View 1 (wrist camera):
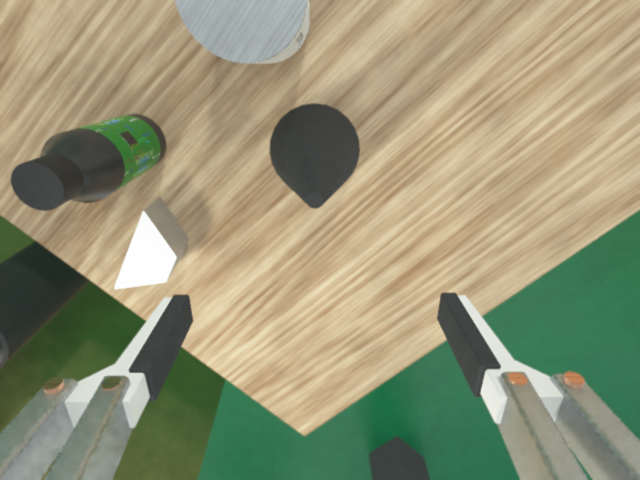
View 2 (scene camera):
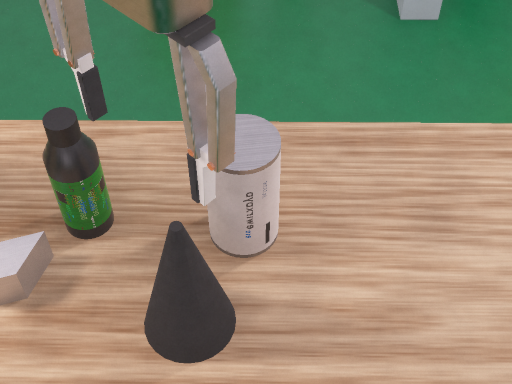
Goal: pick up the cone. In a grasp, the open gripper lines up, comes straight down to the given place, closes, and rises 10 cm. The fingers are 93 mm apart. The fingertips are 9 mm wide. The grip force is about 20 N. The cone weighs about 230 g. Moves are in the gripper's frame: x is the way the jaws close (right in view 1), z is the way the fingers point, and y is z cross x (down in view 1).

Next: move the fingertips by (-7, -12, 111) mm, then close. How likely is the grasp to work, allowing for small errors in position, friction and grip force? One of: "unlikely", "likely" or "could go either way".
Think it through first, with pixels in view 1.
Open fingertips: (229, 189) and (378, 189)
Their height above the table: 112 mm
Way in: clear.
The fingers overlap it by 25 mm from their tips.
Width at the pads: 23 mm
Once gripped, the pads press on it about 15° from head-on.
Weight: about 230 g
Center of mass: (314, 160), 1 mm horizontally from the middle of where it's gripped
The pads can hold that.
Answer: likely

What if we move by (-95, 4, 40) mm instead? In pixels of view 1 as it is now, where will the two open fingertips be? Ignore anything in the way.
(14, 267) and (212, 265)

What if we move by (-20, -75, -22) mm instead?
(41, 103) and (421, 103)
